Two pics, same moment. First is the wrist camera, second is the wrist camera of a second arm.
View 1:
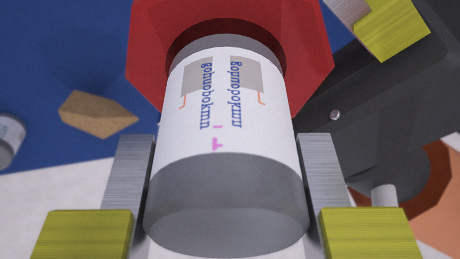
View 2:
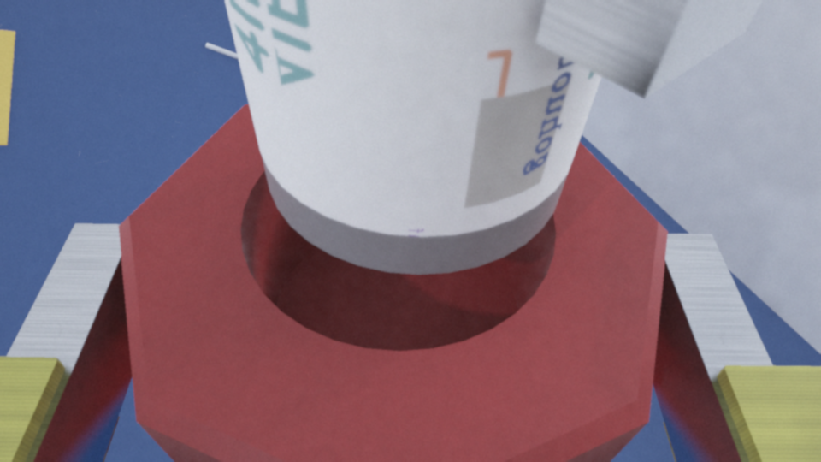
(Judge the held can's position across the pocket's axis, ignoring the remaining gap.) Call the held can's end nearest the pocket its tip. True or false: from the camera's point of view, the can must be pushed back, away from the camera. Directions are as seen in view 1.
True

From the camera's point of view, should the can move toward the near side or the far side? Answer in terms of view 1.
Toward the far side.

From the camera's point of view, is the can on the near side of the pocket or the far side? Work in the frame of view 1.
The near side.
